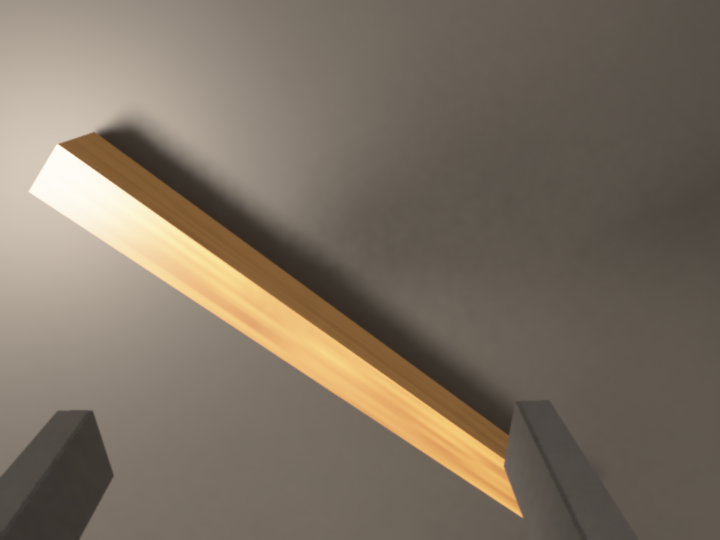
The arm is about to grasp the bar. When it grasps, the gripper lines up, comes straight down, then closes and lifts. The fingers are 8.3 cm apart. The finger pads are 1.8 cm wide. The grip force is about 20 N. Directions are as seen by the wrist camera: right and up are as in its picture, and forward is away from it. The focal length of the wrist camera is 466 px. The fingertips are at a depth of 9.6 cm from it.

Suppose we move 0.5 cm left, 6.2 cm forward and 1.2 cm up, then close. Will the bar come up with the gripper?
Yes

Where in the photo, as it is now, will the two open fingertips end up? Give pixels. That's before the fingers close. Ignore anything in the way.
(189, 338) and (434, 333)

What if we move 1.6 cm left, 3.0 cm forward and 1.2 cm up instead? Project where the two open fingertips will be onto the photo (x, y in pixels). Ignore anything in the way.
(108, 356) and (415, 350)

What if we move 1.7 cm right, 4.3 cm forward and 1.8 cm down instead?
(240, 450) and (518, 444)

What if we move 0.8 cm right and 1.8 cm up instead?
(142, 356) and (545, 348)

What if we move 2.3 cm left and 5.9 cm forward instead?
(133, 377) and (384, 372)

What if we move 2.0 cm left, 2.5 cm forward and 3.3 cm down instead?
(82, 536) and (403, 528)

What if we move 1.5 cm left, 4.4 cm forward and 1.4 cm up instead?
(134, 341) and (412, 336)

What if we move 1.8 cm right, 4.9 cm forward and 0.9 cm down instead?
(249, 415) and (517, 409)
